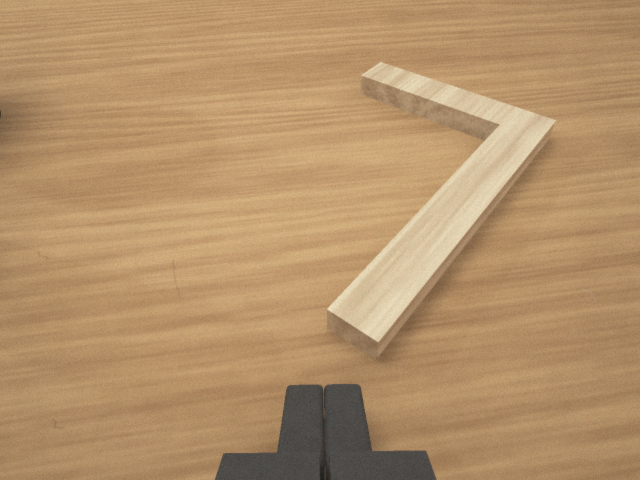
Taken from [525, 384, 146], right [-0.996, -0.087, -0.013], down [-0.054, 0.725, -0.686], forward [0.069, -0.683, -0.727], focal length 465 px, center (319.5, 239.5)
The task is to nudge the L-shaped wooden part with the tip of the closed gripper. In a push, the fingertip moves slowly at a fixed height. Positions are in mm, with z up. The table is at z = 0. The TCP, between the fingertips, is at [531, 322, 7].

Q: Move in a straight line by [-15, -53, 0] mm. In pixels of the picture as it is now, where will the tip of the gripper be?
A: [374, 270]

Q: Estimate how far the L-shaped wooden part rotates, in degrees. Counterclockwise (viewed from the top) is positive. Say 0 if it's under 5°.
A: 0
